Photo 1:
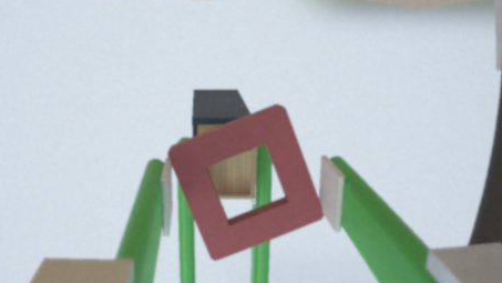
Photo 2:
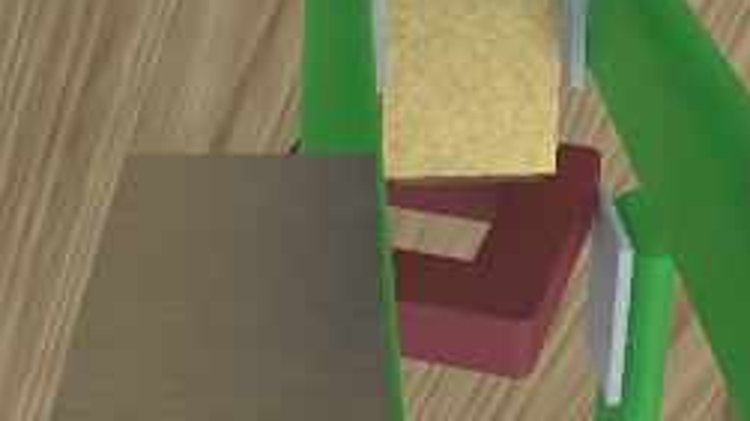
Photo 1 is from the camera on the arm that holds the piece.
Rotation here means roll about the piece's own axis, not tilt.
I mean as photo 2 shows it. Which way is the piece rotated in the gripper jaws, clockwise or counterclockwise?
clockwise
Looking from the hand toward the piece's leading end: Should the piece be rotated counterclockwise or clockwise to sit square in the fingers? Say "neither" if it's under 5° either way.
clockwise
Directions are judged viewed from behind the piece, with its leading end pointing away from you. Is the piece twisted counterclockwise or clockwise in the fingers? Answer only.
counterclockwise
